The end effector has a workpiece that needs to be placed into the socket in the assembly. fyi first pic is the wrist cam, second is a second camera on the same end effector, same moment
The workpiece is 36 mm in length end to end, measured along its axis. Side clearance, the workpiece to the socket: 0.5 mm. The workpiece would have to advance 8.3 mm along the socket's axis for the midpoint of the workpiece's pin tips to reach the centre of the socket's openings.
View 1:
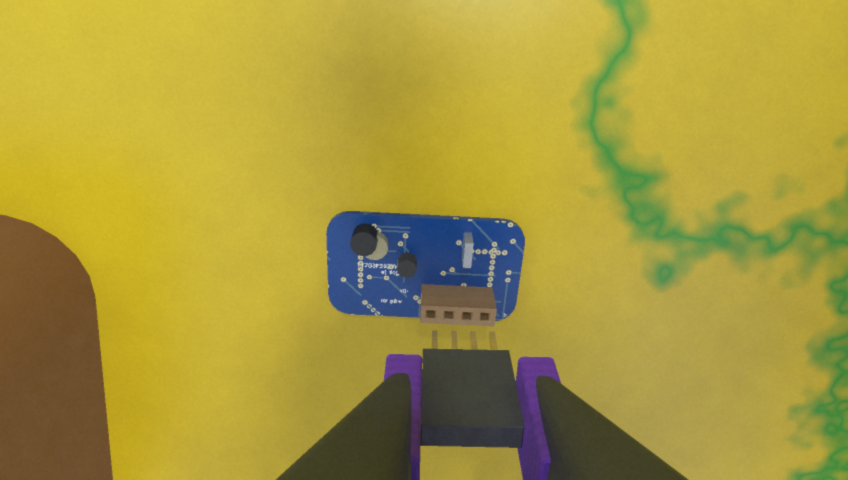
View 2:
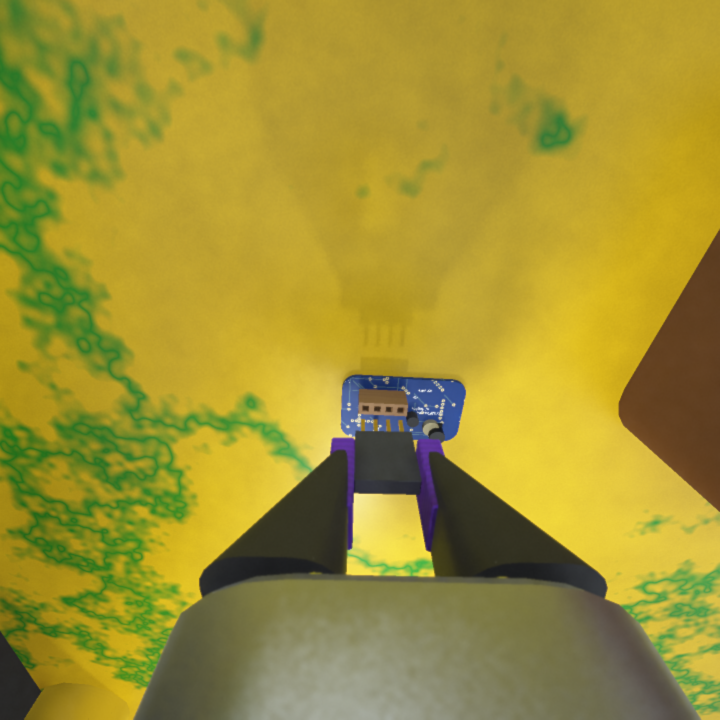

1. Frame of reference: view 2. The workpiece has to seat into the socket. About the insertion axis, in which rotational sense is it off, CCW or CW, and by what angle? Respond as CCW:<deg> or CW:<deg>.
CCW:2

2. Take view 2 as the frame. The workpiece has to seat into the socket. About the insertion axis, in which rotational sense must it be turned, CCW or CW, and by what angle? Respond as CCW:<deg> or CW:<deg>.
CW:2

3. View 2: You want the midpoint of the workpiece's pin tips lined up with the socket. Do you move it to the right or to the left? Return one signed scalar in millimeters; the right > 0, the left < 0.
1

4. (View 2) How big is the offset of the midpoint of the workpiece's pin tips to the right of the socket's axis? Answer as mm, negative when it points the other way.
-1
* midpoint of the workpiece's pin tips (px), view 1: (463, 333)
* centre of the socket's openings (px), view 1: (458, 316)
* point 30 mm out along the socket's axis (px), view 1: (463, 389)
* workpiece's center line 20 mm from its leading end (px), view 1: (467, 383)
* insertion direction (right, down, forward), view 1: [0.01, -0.44, 0.90]
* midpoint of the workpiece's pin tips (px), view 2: (381, 421)
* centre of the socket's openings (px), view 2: (382, 409)
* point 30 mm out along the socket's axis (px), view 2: (387, 456)
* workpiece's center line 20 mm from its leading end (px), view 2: (384, 453)
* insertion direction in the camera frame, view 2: [0.01, -0.44, 0.90]
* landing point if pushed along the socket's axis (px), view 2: (380, 409)
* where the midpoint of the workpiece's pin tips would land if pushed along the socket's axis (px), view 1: (461, 315)

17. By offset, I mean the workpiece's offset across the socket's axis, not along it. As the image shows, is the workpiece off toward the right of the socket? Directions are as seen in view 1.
Yes
